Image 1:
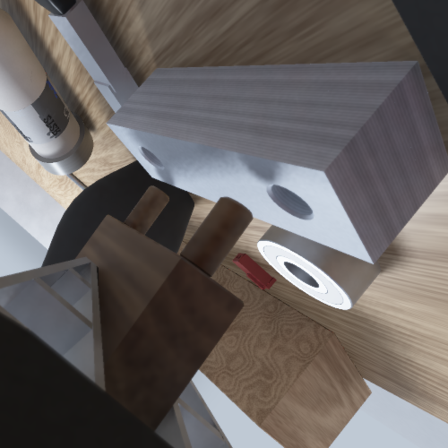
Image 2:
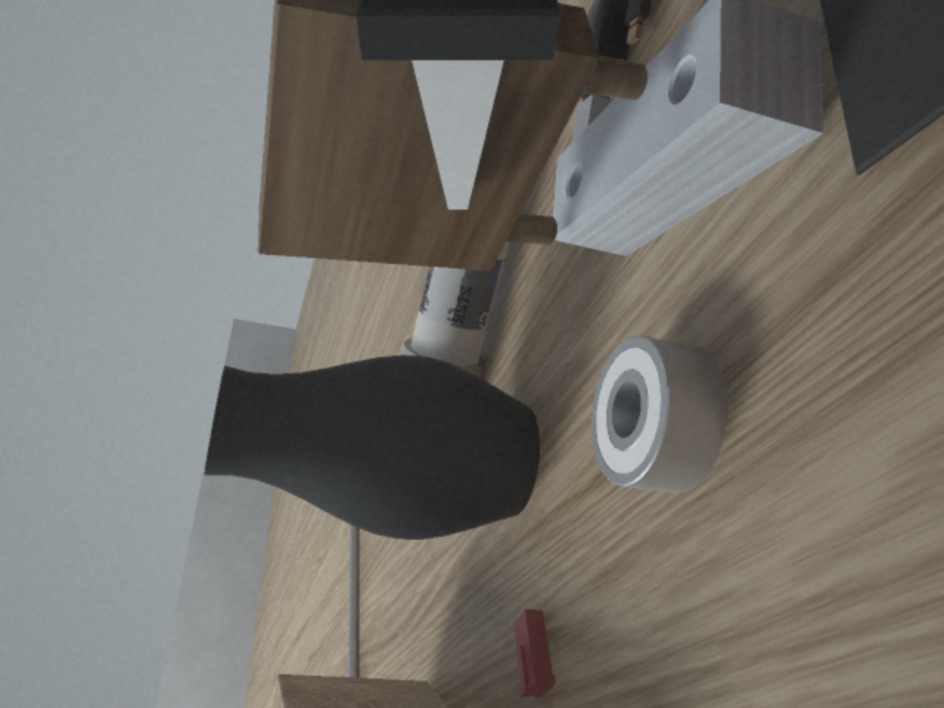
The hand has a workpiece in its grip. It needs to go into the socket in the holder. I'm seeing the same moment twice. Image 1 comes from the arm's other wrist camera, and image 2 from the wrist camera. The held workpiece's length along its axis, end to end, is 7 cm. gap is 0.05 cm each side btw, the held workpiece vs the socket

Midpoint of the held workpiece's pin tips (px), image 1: (190, 197)
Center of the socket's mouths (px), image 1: (205, 175)
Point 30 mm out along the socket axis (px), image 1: (115, 277)
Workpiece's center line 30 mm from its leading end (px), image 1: (117, 299)
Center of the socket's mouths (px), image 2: (620, 136)
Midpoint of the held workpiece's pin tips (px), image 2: (591, 165)
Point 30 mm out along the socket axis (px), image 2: (491, 101)
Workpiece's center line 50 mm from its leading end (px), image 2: (367, 138)
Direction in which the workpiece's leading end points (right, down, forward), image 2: [0.96, 0.04, 0.29]
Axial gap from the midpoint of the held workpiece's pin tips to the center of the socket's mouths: 4 mm
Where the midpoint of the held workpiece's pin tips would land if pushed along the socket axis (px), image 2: (607, 169)
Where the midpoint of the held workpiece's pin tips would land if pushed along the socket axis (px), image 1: (201, 185)
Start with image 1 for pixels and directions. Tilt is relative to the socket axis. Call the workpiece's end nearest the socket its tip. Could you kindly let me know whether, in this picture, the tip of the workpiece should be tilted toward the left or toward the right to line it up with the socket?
The tip should be tilted toward the right.
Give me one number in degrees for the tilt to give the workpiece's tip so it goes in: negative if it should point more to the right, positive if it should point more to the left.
-5.5°
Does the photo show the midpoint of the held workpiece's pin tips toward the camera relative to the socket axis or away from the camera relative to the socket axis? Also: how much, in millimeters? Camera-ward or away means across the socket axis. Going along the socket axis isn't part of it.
Away, 8 mm
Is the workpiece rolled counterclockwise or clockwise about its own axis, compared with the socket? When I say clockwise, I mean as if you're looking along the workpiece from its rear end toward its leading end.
Counterclockwise
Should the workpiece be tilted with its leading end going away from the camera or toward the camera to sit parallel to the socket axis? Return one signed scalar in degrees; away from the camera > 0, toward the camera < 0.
4.8
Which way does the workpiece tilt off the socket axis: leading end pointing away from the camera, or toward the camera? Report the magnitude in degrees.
Toward, 4.8°
